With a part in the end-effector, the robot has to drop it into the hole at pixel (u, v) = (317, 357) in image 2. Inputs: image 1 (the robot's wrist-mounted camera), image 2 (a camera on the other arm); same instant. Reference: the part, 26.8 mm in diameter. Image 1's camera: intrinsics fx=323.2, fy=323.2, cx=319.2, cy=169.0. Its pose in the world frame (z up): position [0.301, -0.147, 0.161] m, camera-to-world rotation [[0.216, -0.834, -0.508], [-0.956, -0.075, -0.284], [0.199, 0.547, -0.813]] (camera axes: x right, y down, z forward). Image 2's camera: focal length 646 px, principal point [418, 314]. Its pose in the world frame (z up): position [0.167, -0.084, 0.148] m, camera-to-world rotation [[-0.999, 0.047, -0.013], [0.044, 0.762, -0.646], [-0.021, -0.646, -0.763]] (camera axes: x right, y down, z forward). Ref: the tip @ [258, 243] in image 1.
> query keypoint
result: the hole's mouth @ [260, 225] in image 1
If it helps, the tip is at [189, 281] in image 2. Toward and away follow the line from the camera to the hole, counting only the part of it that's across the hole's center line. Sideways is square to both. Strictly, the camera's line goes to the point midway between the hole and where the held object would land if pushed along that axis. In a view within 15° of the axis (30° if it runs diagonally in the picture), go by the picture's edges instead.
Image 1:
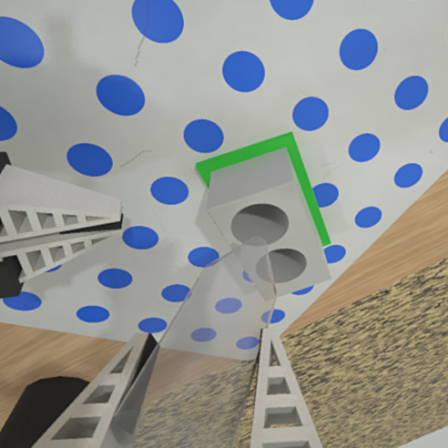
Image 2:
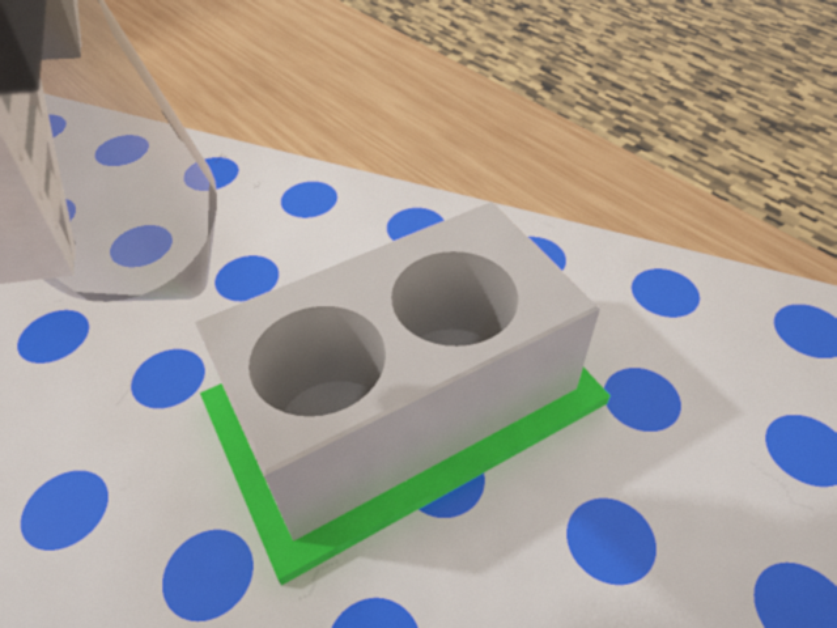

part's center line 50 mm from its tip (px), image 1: [203, 366]
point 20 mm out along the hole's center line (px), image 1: [262, 255]
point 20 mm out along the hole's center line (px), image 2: [302, 294]
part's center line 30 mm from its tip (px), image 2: [99, 189]
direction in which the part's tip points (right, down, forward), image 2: [0.05, 0.35, 0.93]
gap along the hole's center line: 29.6 mm
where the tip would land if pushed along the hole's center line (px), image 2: [230, 378]
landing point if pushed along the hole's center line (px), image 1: [255, 197]
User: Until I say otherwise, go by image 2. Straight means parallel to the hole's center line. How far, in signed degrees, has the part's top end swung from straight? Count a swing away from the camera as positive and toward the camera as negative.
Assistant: -17°
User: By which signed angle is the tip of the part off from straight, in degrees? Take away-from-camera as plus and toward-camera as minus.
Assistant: +17°
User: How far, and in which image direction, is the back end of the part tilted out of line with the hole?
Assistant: 9° to the left
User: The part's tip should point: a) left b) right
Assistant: a
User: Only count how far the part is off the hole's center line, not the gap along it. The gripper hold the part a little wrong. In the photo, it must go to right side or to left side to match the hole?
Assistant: Right side
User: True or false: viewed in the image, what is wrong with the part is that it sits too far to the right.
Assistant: False
